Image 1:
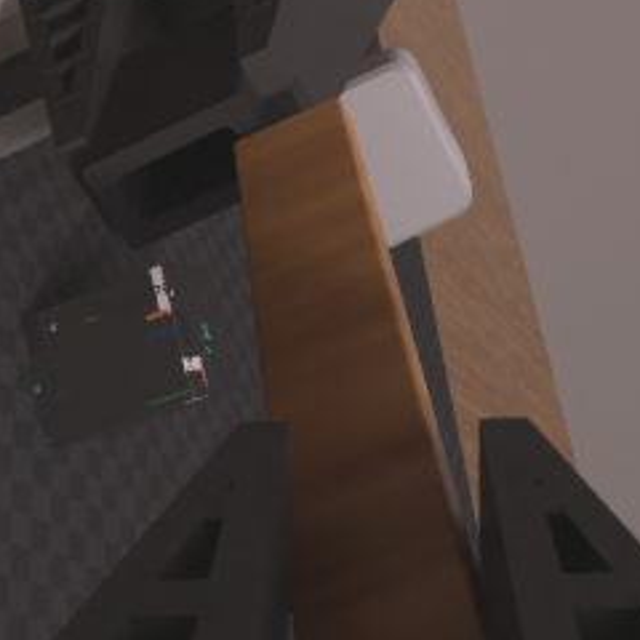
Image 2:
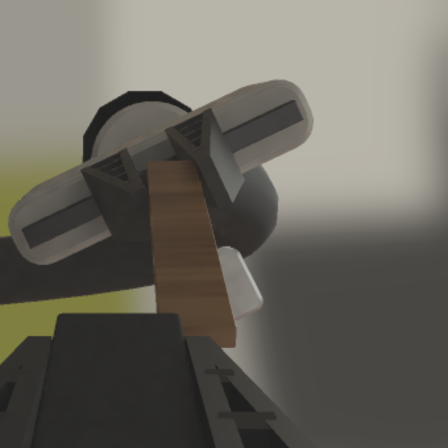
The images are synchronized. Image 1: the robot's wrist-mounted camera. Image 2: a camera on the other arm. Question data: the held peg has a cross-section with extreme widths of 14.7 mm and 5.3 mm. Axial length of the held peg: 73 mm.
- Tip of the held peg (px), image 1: (293, 134)
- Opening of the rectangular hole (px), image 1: (185, 174)
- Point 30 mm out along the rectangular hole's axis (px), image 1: (165, 307)
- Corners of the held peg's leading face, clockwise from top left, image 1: (231, 143), (338, 95), (355, 126), (250, 173)
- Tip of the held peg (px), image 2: (197, 337)
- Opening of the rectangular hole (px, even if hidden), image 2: (118, 346)
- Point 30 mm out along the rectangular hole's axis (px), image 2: (118, 277)
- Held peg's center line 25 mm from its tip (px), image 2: (185, 261)
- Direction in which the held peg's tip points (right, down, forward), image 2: [-0.01, 0.40, -0.91]
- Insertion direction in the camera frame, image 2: [0.00, 0.21, -0.98]
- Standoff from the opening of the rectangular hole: 1.7 mm
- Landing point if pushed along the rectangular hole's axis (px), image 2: (198, 342)
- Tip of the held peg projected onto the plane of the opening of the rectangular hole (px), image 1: (293, 129)
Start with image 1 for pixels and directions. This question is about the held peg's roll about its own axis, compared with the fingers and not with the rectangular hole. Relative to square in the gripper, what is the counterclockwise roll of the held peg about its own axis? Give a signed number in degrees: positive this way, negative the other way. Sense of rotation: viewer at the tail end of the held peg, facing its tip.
22
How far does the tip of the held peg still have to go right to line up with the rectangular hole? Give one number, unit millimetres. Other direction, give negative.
-13.3
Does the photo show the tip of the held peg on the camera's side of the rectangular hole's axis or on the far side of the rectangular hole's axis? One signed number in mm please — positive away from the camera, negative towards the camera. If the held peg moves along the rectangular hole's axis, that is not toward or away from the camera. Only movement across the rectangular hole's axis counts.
-7.1
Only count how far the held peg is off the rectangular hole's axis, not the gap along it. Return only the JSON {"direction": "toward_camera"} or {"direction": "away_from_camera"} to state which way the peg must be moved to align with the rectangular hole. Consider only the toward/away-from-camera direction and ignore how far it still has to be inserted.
{"direction": "away_from_camera"}
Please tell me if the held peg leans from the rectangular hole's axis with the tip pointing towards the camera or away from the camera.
Towards
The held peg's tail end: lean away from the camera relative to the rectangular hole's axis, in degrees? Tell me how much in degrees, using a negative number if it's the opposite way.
9
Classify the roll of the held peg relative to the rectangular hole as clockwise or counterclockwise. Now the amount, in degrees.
2° clockwise
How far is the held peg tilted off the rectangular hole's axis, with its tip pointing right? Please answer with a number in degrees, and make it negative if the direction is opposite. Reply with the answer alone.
-6
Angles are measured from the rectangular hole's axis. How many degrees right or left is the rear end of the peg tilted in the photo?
6° right.
